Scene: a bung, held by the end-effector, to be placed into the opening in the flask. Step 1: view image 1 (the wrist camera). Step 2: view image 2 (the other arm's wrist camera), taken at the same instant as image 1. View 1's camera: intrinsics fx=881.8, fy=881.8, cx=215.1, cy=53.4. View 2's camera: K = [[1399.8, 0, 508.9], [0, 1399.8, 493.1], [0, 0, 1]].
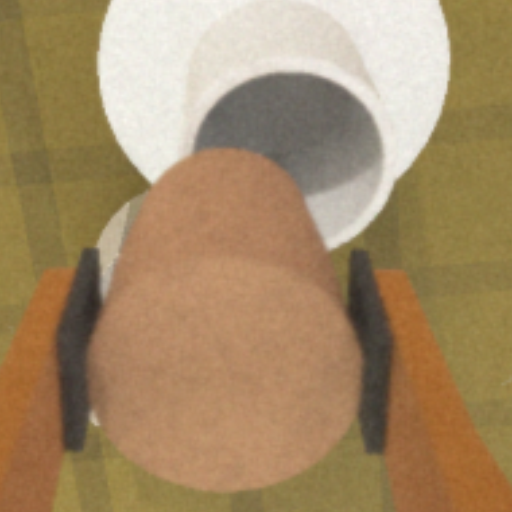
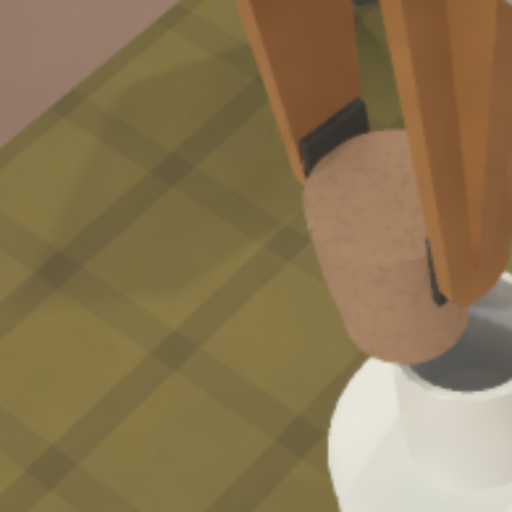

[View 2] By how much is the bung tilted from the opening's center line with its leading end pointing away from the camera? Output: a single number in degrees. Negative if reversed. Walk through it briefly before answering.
Leading end at (406, 312)
30 mm back along its center line: (390, 200)
If it were straight, that would be at (390, 200)
The difference has a component of 0.0 px further from the camera
At about 4.88 px/mm, that's 0.0 / 4.88 = 0.0 mm
Its rear end leans asin(0.0 / 30) = 0° that way
Final answer: 0

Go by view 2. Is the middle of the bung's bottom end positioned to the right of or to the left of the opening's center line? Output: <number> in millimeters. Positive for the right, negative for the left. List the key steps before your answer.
Leading end at (406, 312), opening at (469, 331)
Gap along the axis ≈ 4.6 mm
Pushed straight in, it lands at (409, 327)
Its miss has a component of 59.5 px to the left
Scale that way ≈ 5.56 px/mm
Offset = 59.5 / 5.56 = 10.7 mm
Final answer: -10.7

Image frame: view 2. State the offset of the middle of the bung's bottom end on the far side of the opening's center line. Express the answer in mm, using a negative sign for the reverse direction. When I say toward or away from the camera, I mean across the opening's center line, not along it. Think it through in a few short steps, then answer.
View 2: leading end at (406, 312), opening at (469, 331)
View 1: leading end at (224, 224), opening at (287, 162)
Let g be the gap along the axis, d the offset away from view 2's camera, and s the offset to the right in view 2
s ≈ -10.7 mm
In view 2 it looks 4.2 mm out along the axis: 0.58 g + 0.81 d + 0.03 s = 4.2
In view 1 it looks 6.8 mm out along the axis: 0.42 g - 0.68 d - 0.6 s = 6.8
Solving: g = 4.6 mm, d = 2.3 mm
Final answer: 2.3
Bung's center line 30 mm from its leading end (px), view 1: (224, 370)
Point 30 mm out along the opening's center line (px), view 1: (307, 285)
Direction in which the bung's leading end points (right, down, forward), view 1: [0.01, -0.30, 0.95]
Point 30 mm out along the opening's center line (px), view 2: (460, 223)
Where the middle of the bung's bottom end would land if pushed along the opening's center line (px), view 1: (224, 208)

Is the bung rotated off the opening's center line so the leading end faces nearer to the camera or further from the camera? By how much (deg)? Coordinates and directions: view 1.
0°
